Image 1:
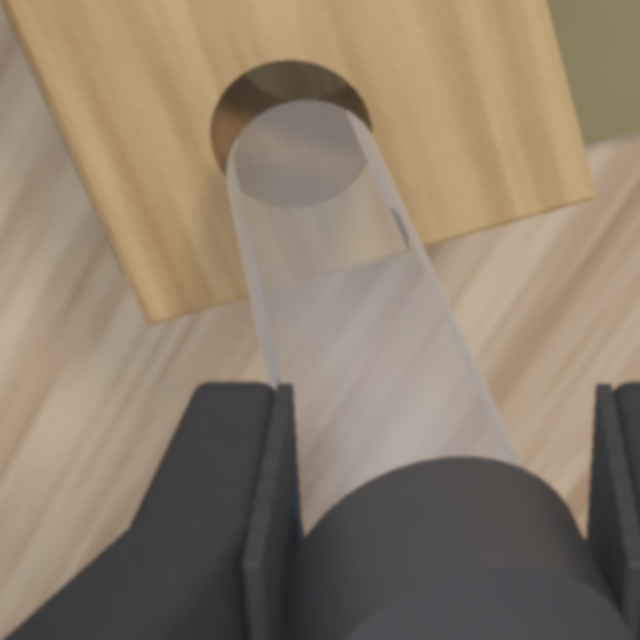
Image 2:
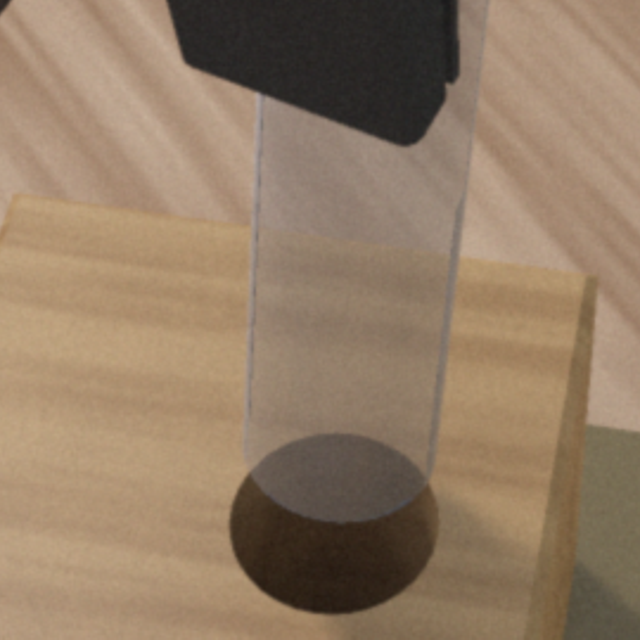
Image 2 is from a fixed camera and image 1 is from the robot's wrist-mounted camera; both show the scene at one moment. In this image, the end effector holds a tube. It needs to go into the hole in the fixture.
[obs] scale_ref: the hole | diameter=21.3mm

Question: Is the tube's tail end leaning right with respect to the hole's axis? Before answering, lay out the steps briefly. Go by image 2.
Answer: Leading end at (339, 452)
30 mm back along its center line: (356, 232)
If it were straight, that would be at (330, 266)
The difference has a component of 28.7 px right
At about 11.1 px/mm, that's 28.7 / 11.1 = 2.6 mm
Its tail end leans asin(2.6 / 30) = 5° that way, so its leading end points left
So: yes
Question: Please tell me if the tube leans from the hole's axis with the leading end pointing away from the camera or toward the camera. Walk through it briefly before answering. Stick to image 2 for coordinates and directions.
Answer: If it were straight, the tube would be seen about 33° from end-on
It's seen about 41° from end-on
Its tail end leans 41 - 33 = 8° away from the camera, so its leading end points toward the camera
So: toward
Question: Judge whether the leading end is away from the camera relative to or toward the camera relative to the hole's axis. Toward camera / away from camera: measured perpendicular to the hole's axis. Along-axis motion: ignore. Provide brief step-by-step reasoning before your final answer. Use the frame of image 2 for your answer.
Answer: Image 2: leading end at (339, 452), hole at (334, 521)
Image 1: leading end at (303, 168), hole at (291, 135)
Let g be the gap along the axis, d the offset away from image 2's camera, and s the offset to the right in image 2
s ≈ 0.9 mm
In image 2 it looks 6.6 mm out along the axis: 0.53 g + 0.85 d = 6.6
In image 1 it looks 3.9 mm out along the axis: 0.4 g - 0.55 d + 0.73 s = 3.9
Solving: g = 10.1 mm, d = 1.5 mm
So: away
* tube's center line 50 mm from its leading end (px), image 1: (377, 397)
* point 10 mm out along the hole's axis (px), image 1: (289, 168)
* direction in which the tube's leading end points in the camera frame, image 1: [-0.23, -0.43, 0.87]
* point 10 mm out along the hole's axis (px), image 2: (331, 466)
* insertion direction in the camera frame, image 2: [0.02, 0.67, 0.74]
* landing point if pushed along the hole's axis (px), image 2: (342, 508)
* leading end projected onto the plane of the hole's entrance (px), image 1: (304, 135)
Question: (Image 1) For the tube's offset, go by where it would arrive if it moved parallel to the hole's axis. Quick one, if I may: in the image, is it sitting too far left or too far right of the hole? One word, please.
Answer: right
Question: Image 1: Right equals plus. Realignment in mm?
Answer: -1.7 mm
